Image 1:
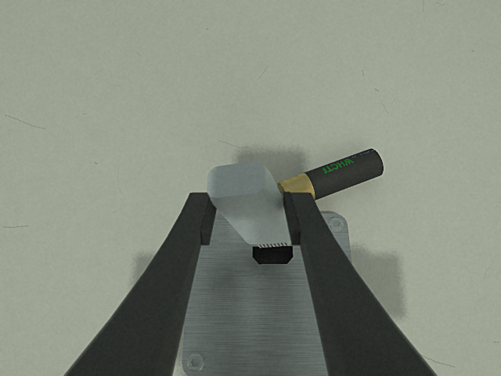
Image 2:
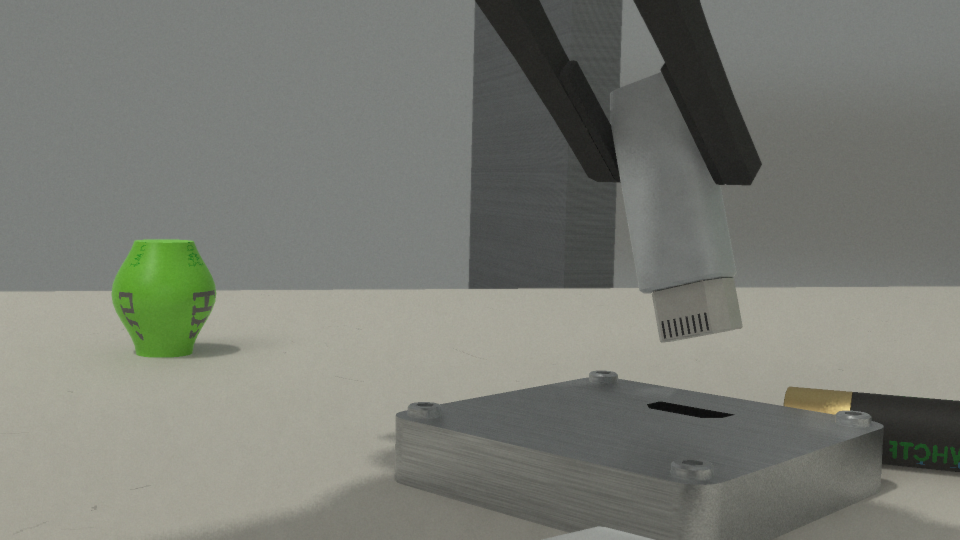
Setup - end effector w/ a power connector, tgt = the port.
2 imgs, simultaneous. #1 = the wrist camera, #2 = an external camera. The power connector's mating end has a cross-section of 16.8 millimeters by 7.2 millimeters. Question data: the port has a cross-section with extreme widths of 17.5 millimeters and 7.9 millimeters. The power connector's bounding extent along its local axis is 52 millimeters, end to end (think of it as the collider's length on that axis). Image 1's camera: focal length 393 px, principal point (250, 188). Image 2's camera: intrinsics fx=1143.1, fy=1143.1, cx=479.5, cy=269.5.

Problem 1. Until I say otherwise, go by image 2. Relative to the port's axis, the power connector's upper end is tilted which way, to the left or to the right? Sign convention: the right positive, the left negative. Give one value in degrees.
-12
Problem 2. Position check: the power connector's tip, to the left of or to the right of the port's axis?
right
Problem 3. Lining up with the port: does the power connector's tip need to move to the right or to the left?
left
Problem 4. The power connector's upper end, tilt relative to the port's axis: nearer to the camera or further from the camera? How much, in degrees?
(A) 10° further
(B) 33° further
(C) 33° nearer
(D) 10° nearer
A
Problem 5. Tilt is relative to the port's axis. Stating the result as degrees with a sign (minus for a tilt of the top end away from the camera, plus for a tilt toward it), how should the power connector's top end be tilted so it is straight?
+10°
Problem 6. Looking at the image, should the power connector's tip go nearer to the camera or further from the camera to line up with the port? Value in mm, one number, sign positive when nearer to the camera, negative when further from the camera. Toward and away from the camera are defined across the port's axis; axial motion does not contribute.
3
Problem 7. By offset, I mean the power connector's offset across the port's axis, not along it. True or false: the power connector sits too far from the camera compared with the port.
True
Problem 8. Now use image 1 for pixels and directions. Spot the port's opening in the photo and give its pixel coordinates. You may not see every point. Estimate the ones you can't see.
(272, 255)
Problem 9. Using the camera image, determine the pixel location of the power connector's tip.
(274, 238)
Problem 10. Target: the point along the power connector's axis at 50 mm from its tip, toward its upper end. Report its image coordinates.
(237, 182)
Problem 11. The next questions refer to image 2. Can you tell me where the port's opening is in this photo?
(686, 410)
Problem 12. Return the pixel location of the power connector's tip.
(696, 336)
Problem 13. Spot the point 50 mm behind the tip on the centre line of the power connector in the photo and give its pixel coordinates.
(653, 93)
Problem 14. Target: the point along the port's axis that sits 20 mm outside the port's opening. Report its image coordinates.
(689, 309)
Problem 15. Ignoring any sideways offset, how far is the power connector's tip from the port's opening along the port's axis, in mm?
14 mm
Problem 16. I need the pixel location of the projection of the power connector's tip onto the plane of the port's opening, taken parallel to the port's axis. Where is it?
(694, 408)
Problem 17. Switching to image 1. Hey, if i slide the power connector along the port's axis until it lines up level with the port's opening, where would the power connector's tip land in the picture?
(272, 248)
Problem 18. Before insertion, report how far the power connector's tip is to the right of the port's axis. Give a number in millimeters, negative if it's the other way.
-1
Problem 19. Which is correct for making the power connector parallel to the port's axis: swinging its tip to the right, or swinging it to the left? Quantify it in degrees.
left, 15°
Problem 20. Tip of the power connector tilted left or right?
Right
